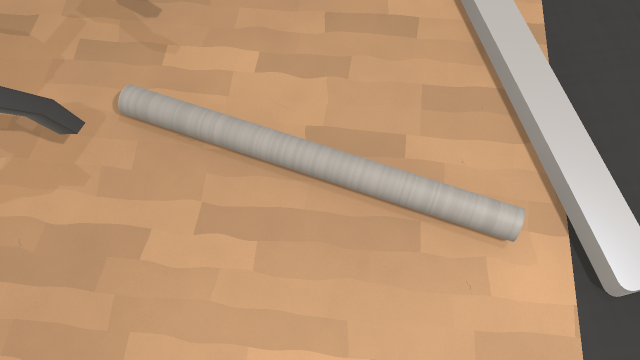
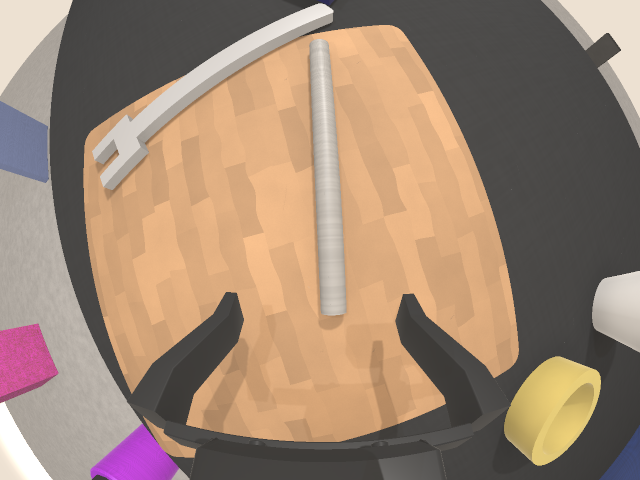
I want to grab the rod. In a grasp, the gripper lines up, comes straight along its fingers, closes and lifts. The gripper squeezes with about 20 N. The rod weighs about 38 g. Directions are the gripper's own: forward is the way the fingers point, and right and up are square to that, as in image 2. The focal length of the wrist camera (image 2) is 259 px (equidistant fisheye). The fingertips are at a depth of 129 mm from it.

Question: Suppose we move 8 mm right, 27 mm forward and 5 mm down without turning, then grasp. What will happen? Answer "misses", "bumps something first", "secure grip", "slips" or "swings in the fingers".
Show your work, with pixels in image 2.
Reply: Open fingertips: (265, 281) and (399, 281)
Their height above the table: 13 mm
Way in: clear.
The fingers overlap it by 11 mm from their tips.
Width at the pads: 15 mm
Once gripped, the pads press on it about 5° from head-on.
Weight: about 38 g
Center of mass: (325, 153)
The pads can hold that.
Answer: secure grip

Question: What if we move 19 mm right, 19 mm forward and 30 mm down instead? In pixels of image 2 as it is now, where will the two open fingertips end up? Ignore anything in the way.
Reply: (284, 319) and (409, 317)
